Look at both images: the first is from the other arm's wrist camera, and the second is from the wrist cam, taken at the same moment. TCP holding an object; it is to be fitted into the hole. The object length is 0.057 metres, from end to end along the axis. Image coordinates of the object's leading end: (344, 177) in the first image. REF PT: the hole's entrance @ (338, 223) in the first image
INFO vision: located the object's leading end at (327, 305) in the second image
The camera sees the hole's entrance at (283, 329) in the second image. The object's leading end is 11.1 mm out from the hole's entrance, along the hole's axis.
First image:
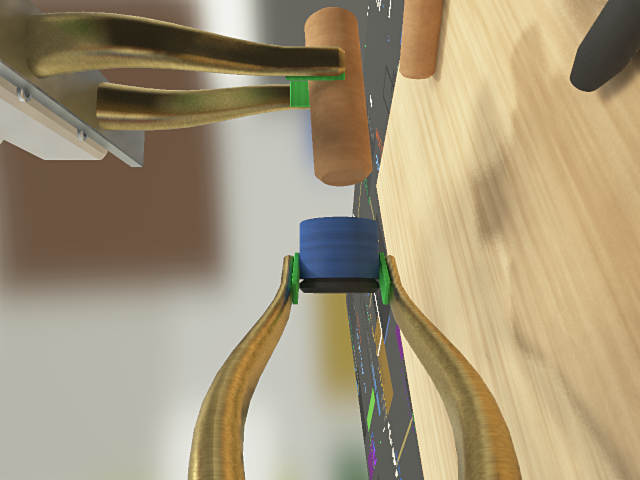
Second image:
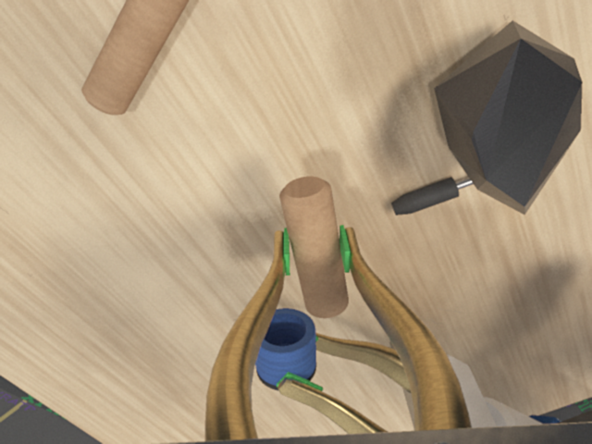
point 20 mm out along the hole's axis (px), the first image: (338, 166)
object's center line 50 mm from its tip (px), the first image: (332, 39)
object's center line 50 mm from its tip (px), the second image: (307, 203)
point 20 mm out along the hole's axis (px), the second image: (280, 292)
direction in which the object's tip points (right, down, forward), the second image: [0.18, 0.81, 0.56]
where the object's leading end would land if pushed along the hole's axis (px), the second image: (327, 325)
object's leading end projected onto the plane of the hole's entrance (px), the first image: (344, 213)
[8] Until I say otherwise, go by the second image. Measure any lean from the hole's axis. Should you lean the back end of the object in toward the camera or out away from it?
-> away
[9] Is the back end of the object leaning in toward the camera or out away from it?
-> toward
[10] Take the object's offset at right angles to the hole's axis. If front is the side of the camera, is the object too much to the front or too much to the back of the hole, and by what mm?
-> Too much to the back, 1 mm.
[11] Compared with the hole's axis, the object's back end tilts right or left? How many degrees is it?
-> left, 8°
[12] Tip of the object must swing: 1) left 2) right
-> 1
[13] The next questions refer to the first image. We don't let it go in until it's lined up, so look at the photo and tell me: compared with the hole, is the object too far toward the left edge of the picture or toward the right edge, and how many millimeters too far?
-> Toward the right edge, 2 mm
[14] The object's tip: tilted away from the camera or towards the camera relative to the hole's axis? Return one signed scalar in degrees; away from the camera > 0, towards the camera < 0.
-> -8
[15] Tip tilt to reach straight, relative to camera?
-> 8° away from the camera.
